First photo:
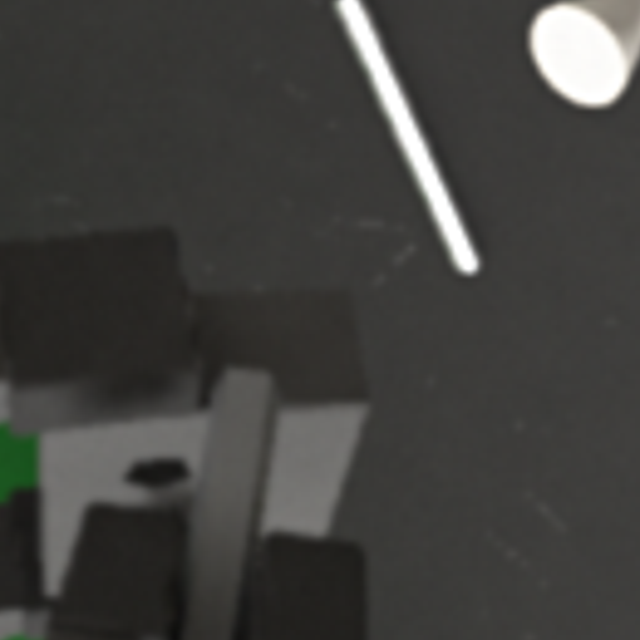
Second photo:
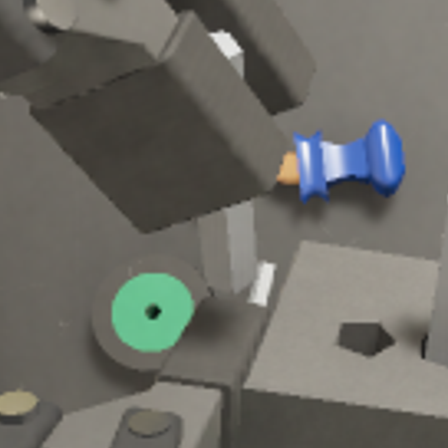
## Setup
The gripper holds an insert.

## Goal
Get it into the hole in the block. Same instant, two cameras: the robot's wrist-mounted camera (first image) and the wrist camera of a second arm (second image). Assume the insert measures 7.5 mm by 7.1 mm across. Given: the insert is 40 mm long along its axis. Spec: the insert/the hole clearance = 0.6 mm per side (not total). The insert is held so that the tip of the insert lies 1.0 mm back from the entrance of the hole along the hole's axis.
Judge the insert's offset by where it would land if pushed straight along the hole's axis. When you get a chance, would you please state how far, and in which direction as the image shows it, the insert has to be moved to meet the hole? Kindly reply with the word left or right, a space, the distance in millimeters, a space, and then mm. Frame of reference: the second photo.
right 19.8 mm

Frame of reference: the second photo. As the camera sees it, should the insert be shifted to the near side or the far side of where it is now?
the near side

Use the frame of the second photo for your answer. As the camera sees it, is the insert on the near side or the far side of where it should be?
the far side

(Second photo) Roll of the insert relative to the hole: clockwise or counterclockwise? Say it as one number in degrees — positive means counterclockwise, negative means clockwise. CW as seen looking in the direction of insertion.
2

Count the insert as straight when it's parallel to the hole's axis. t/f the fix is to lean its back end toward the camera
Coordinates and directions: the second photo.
false

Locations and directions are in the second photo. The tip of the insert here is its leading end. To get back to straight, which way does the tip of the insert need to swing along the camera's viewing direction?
Toward the camera

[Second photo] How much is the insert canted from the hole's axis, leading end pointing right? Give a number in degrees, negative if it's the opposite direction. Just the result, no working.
4
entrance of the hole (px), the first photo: (158, 474)
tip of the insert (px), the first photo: (248, 386)
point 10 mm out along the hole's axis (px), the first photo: (164, 549)
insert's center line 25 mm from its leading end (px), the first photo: (214, 593)
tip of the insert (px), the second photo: (231, 276)
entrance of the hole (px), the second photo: (364, 337)
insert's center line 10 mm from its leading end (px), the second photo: (226, 227)
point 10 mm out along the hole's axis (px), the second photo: (371, 279)
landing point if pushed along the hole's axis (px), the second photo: (230, 281)
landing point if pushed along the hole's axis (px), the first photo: (247, 379)

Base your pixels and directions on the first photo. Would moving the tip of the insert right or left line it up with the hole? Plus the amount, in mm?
left, 11.2 mm
